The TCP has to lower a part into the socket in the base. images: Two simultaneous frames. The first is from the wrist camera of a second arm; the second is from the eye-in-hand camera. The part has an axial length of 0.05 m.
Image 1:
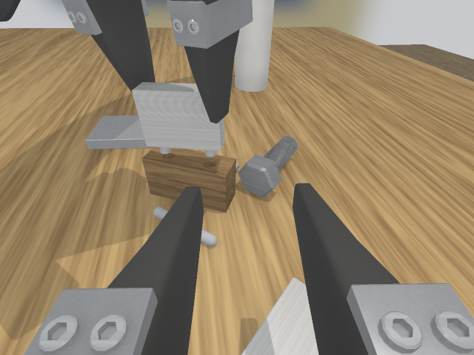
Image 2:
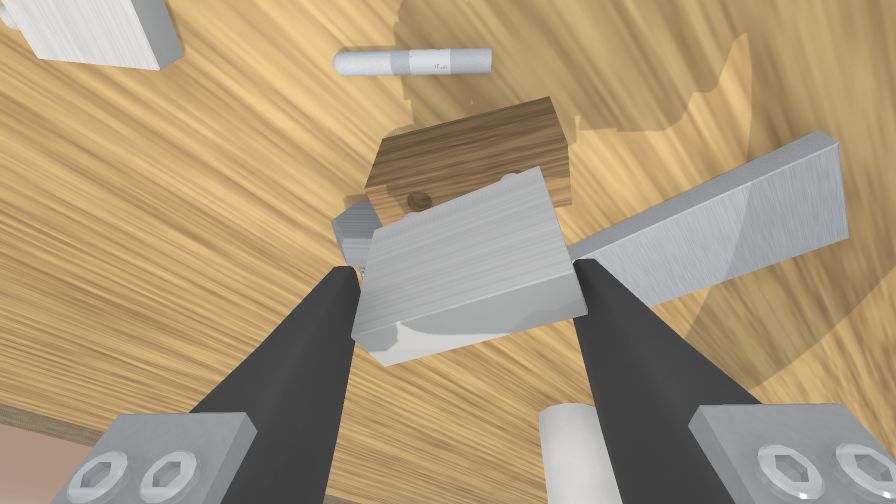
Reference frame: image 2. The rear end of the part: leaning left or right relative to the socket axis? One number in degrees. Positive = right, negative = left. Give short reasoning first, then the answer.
Leading end at (460, 202)
30 mm back along its center line: (462, 266)
If it were straight, that would be at (458, 267)
The difference has a component of 4.4 px right
At about 3.64 px/mm, that's 4.4 / 3.64 = 1.2 mm
Its rear end leans asin(1.2 / 30) = 2° that way, so its leading end points left
Final answer: 2
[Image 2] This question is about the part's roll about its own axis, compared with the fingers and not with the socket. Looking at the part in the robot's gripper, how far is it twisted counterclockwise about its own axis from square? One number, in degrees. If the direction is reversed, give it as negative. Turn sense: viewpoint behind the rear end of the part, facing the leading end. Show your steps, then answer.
Across its leading end, its midline runs from (405, 223) to (522, 178)
Square in the fingers, that would run from (397, 204) to (525, 199)
So it's rolled about 23° counterclockwise
Final answer: 23
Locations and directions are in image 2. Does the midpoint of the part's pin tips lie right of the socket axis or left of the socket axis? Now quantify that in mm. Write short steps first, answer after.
Leading end at (460, 202), socket at (466, 193)
Gap along the axis ≈ 7.5 mm
Pushed straight in, it lands at (461, 189)
Its miss has a component of 5.2 px left
Scale that way ≈ 2.87 px/mm
Offset = 5.2 / 2.87 = 1.8 mm
Final answer: Left, 1.8 mm
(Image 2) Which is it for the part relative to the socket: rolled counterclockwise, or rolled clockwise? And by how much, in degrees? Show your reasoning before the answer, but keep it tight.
Across its leading end, its midline runs from (405, 223) to (522, 178)
Matched to the socket, that would run from (400, 216) to (525, 187)
So it's rolled about 10° counterclockwise
Final answer: Counterclockwise, 10 degrees
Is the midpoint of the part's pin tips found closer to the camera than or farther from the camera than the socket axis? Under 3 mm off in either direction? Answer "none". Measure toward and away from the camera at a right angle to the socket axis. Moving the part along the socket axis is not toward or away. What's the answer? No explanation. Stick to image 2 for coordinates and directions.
none
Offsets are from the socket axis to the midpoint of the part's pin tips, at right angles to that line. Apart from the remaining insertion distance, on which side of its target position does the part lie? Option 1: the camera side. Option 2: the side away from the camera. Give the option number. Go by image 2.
1
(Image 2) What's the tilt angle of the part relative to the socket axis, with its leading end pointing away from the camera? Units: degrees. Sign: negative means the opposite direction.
1
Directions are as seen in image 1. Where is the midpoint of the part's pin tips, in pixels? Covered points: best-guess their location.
(188, 153)
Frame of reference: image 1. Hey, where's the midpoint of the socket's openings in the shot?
(188, 159)
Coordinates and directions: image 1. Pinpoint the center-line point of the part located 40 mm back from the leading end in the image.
(180, 102)
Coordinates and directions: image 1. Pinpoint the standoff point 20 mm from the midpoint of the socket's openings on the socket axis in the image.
(186, 137)
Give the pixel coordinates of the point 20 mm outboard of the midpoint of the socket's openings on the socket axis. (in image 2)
(465, 230)
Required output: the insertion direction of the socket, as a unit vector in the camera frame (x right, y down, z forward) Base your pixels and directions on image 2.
[0.05, -0.69, 0.72]
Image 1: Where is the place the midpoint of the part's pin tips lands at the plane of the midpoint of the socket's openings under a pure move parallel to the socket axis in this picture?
(189, 161)
